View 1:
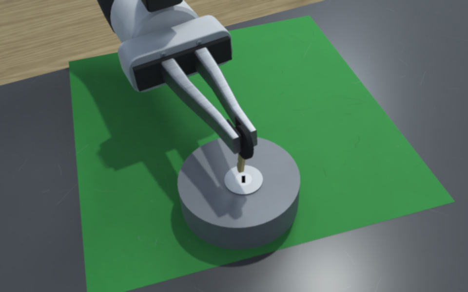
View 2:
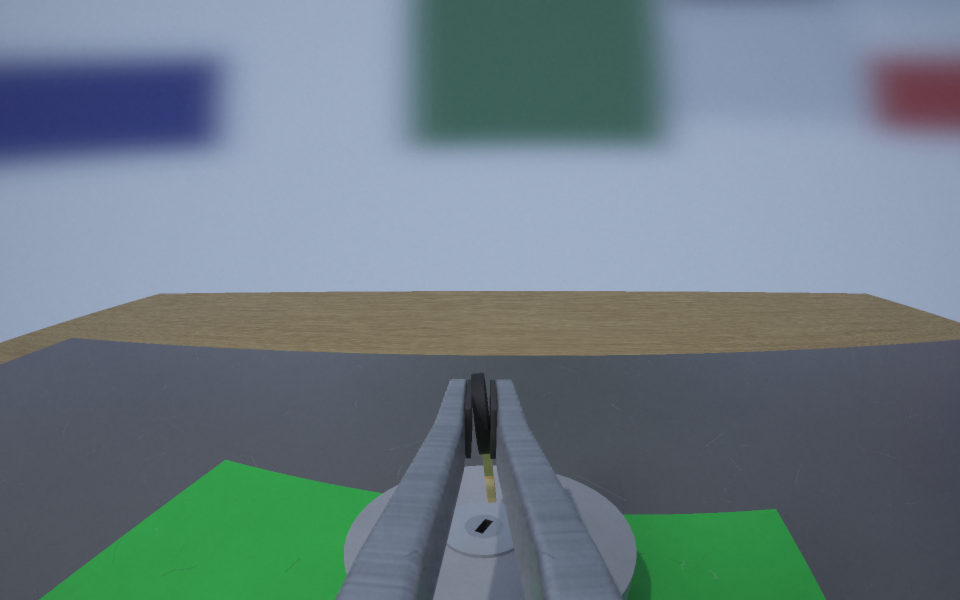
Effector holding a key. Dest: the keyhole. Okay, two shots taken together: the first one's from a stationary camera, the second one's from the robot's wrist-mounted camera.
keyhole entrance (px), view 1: (243, 179)
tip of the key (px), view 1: (239, 171)
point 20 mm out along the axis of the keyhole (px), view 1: (242, 162)
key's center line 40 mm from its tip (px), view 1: (244, 134)
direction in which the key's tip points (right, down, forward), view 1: [-0.07, 0.70, 0.71]
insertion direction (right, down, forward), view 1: [0.04, 0.71, 0.70]
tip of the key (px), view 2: (492, 500)
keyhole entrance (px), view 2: (483, 526)
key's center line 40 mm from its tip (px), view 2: (479, 391)
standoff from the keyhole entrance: 11.2 mm
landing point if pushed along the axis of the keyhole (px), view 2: (492, 525)
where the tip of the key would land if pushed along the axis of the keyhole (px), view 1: (240, 180)

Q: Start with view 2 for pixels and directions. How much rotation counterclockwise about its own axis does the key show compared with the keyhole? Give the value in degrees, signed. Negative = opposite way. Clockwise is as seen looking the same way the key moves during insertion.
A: +28

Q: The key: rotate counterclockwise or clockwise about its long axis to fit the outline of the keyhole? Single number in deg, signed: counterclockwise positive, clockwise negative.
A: -28

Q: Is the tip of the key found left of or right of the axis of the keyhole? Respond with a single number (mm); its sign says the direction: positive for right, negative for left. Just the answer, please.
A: +2.9

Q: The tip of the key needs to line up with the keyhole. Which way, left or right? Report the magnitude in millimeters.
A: left, 2.9 mm

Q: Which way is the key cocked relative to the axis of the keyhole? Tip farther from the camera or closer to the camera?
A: closer

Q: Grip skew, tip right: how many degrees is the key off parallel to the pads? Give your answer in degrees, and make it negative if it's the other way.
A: +7

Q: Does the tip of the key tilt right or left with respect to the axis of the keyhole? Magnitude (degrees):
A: right, 6 deg

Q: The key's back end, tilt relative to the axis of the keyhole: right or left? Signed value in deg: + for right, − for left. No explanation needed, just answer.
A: -6
